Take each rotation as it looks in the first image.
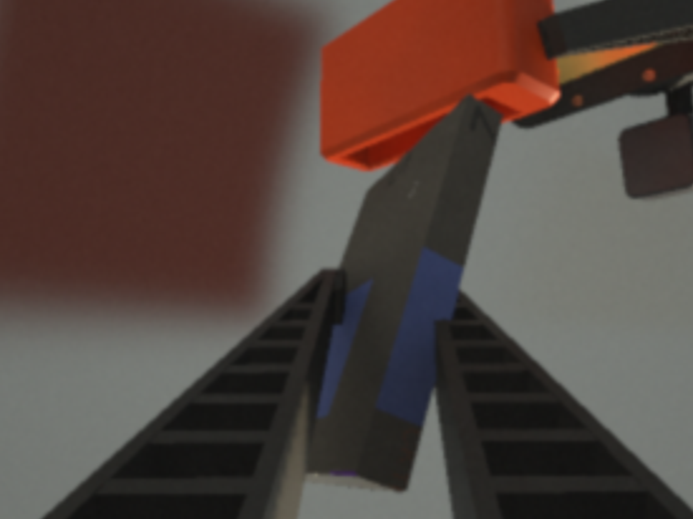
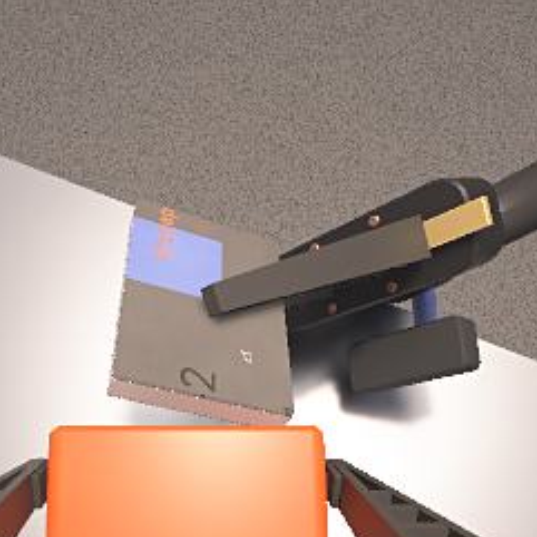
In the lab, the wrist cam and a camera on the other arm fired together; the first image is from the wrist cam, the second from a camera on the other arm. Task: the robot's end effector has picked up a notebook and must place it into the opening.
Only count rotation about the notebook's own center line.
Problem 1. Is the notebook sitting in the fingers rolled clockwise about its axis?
Yes
